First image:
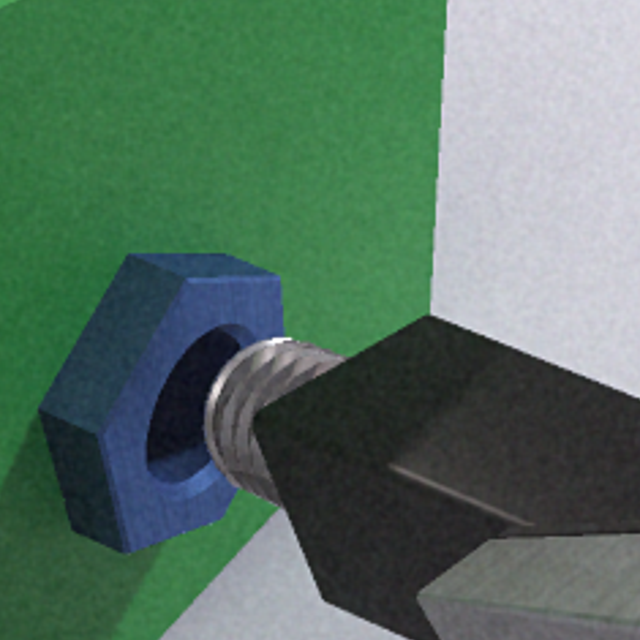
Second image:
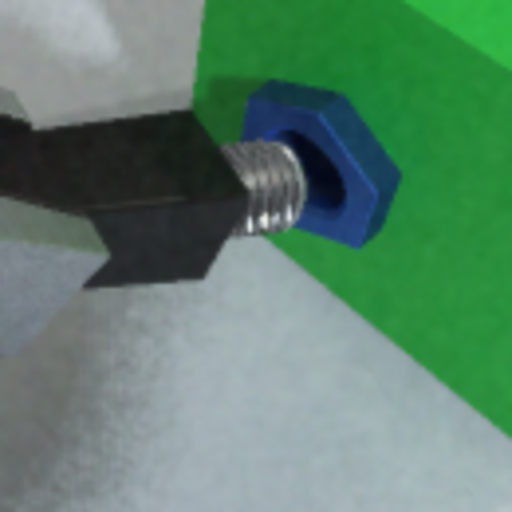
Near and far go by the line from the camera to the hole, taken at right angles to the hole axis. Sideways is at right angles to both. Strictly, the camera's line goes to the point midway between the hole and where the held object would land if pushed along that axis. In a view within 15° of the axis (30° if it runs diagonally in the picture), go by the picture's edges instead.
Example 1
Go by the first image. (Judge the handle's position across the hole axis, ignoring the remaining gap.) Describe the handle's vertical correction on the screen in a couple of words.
Move it down
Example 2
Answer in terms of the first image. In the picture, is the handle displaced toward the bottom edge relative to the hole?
No
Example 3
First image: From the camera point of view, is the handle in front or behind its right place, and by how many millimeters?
In front, 2.8 mm
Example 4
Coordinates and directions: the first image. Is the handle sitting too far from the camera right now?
No
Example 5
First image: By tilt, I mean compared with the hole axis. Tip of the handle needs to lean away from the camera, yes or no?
No
